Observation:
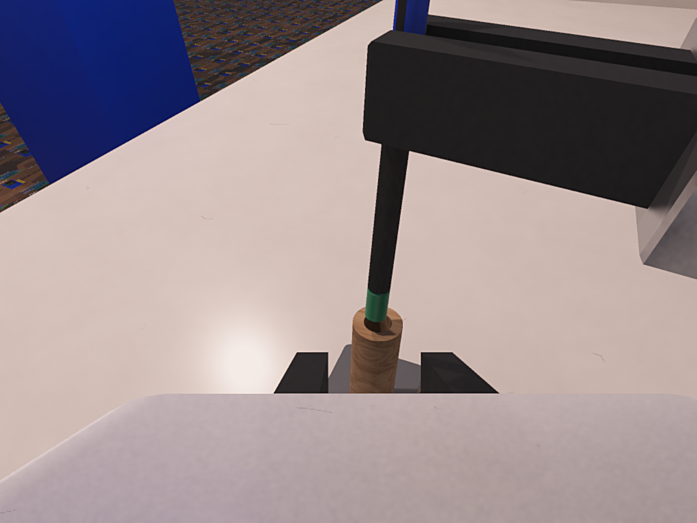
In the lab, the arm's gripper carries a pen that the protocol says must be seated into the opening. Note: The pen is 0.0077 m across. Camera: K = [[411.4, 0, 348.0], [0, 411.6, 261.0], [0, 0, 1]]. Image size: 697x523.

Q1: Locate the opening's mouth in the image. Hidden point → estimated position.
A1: [377, 322]

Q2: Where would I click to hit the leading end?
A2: [375, 316]

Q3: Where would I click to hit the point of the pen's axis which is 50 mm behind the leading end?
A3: [391, 181]

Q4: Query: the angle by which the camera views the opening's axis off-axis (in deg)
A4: 45.2°

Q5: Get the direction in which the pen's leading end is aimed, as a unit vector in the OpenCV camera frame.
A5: [-0.05, 0.83, 0.55]

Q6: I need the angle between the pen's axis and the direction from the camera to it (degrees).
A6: 49.3°

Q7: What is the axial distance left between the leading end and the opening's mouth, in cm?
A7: 0.55 cm

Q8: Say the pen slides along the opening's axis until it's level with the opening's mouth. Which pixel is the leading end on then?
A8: [374, 327]

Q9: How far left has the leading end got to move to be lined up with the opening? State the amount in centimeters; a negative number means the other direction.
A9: -0.10

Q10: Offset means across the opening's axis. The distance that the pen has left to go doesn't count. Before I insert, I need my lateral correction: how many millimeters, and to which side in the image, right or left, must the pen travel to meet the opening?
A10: 1.0 mm, right

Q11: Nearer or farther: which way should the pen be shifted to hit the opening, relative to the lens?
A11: Farther

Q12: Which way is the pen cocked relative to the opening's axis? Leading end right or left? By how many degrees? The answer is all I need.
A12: left, 1.2°

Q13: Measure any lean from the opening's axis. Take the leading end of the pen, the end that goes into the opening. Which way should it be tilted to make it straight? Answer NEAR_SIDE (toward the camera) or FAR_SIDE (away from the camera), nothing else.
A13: FAR_SIDE

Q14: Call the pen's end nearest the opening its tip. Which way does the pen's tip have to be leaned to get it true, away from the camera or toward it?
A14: Away
